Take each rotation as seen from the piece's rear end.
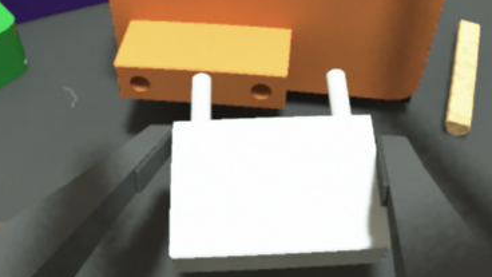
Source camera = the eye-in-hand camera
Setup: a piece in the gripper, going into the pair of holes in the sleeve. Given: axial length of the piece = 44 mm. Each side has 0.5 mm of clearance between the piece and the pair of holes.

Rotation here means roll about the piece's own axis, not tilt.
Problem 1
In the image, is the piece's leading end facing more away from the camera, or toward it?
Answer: away

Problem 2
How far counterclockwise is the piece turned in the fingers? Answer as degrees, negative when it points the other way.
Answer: -5
